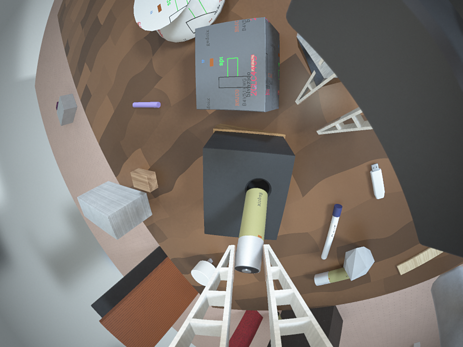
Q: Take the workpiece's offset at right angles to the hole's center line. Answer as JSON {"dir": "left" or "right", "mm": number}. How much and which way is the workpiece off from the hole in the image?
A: {"dir": "left", "mm": 1.3}

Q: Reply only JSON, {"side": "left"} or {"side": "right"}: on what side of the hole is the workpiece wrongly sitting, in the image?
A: {"side": "left"}

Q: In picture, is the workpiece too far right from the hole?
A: No

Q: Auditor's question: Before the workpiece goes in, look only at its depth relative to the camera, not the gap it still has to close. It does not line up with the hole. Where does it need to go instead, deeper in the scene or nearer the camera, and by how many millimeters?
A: Nearer the camera, 2.6 mm

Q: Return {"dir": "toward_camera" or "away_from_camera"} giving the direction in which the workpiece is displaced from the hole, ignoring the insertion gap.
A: {"dir": "away_from_camera"}

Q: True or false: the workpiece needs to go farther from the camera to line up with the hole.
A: False

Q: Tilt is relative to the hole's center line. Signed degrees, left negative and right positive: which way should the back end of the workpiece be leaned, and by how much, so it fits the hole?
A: +8°

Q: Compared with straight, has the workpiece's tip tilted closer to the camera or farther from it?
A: Closer to the camera.

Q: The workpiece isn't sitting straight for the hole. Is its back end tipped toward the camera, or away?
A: Away

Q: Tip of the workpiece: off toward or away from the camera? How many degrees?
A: Toward, 20°
